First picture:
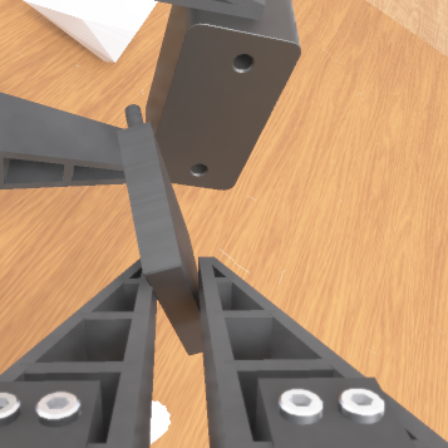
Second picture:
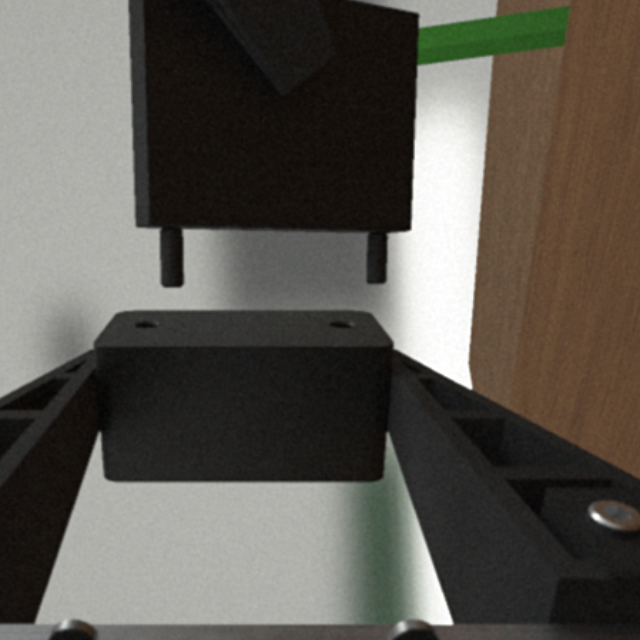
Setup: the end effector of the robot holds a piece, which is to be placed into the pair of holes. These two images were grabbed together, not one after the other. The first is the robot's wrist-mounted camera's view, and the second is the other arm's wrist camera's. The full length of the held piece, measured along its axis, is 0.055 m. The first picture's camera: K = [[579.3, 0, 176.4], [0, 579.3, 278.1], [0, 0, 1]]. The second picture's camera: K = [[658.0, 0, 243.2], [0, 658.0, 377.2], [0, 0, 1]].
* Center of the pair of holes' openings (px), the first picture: (218, 122)
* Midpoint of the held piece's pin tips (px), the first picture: (151, 160)
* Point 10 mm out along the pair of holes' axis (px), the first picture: (220, 145)
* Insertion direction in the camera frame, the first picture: [-0.02, -0.86, 0.50]
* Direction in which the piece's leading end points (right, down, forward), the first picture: [-0.19, -0.87, 0.47]
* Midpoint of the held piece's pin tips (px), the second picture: (281, 285)
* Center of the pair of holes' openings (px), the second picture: (244, 324)
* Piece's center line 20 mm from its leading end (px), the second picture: (282, 185)
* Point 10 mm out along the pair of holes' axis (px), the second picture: (244, 283)
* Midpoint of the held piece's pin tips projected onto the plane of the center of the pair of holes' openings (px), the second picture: (280, 348)
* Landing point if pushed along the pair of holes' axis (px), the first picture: (151, 129)
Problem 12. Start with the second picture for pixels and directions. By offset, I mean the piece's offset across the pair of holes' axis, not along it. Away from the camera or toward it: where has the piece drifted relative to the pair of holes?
Toward it
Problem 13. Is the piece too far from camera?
No
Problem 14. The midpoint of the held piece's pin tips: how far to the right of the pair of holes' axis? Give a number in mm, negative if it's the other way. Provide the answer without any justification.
8.2
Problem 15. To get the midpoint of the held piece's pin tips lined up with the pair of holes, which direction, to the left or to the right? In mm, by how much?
8.2 mm left
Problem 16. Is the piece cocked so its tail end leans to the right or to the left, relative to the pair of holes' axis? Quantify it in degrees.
1° left
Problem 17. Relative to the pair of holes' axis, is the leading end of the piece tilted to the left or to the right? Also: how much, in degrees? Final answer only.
1° right
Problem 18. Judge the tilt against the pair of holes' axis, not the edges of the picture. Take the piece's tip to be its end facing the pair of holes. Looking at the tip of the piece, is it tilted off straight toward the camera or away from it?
Toward
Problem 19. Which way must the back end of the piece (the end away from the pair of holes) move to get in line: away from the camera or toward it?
Toward it
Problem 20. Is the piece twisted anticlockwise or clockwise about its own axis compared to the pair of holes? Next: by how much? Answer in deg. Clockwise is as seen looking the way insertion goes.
25° anticlockwise
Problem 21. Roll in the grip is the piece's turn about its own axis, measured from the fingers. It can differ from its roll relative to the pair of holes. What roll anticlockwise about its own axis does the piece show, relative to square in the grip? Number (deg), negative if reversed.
11
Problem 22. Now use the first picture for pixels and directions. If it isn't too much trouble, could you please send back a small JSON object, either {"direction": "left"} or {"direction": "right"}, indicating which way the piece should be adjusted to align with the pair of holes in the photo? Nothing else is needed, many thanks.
{"direction": "right"}
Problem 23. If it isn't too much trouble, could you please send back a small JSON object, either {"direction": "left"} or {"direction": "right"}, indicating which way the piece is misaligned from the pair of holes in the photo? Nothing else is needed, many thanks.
{"direction": "left"}
